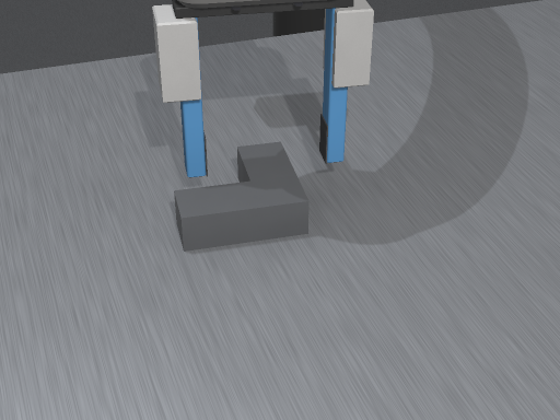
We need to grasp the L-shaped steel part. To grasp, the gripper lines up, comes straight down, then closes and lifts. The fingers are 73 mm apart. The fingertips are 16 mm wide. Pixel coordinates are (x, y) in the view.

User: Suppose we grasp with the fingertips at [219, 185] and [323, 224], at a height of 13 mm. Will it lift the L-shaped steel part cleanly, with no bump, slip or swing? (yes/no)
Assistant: yes
